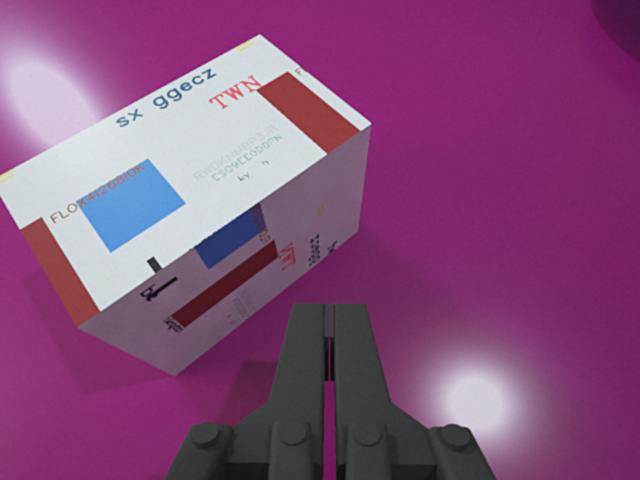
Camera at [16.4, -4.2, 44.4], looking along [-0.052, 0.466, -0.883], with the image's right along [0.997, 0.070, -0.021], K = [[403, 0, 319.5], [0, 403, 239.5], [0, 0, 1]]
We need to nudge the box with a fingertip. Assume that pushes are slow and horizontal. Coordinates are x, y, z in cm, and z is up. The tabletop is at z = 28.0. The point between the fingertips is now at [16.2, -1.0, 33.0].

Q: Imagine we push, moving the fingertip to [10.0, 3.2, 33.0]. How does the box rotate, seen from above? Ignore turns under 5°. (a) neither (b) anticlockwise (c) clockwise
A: c

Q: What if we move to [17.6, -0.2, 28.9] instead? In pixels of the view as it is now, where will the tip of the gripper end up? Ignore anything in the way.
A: [366, 338]

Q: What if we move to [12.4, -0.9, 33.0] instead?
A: [200, 316]

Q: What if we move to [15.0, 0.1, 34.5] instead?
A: [285, 270]

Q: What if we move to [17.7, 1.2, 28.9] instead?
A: [369, 303]
